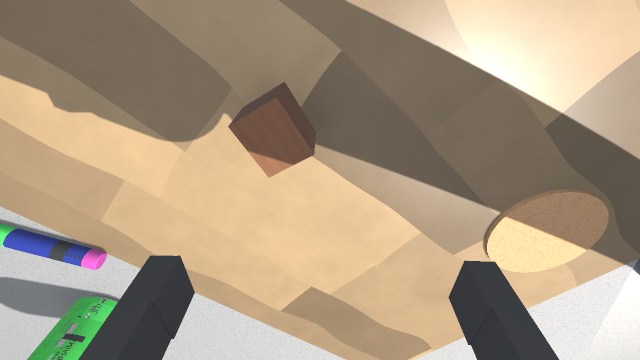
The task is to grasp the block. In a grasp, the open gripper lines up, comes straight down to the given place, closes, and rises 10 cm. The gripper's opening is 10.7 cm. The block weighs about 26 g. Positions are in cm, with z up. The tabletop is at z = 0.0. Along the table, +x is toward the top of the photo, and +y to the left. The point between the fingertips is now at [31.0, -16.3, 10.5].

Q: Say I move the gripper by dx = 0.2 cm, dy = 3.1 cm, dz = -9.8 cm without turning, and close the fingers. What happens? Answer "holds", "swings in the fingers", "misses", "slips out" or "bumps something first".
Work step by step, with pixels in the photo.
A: Open fingertips: [203, 155] and [356, 157]
Their height above the table: 0.8 cm
Way in: clear.
The fingers overlap it by 2.6 cm from their tips.
They meet a corner or a slope.
That's too steep for friction to hold.
Answer: slips out

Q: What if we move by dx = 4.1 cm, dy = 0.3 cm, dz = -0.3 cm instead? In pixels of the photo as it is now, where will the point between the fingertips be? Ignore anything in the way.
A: [313, 189]

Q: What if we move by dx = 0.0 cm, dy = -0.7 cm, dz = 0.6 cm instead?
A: [339, 290]
